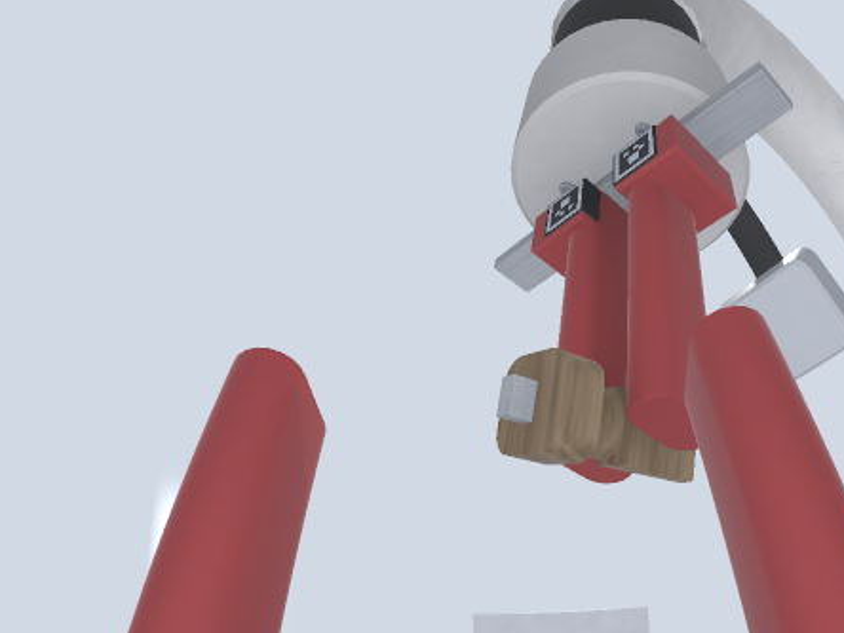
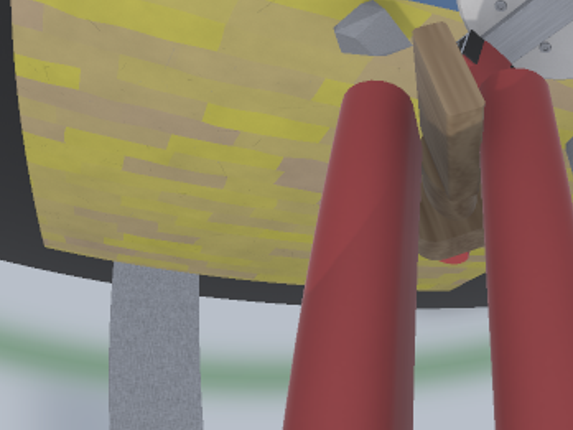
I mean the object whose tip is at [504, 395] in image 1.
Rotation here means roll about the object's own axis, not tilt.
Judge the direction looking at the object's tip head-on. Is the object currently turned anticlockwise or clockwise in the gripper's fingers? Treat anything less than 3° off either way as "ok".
clockwise
